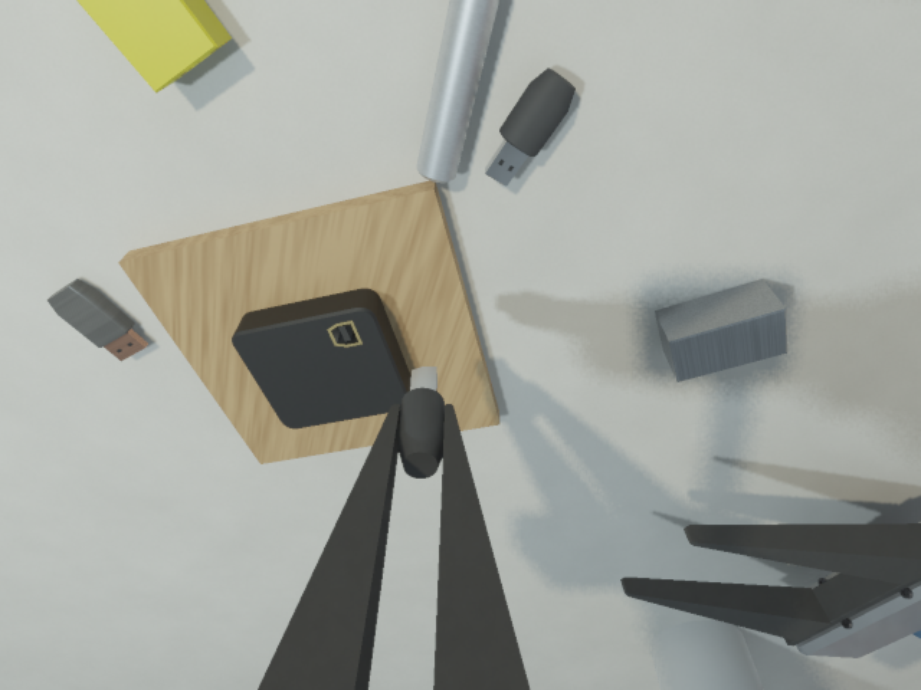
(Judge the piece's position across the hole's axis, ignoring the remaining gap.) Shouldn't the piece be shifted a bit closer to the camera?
No
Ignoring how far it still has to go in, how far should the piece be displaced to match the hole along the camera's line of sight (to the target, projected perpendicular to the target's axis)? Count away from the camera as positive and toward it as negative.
+15 mm
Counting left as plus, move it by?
27 mm
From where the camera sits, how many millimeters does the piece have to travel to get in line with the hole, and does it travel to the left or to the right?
27 mm, to the left
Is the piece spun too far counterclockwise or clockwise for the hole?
Clockwise
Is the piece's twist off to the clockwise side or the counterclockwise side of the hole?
clockwise
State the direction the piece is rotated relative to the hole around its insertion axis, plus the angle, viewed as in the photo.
clockwise, 14°
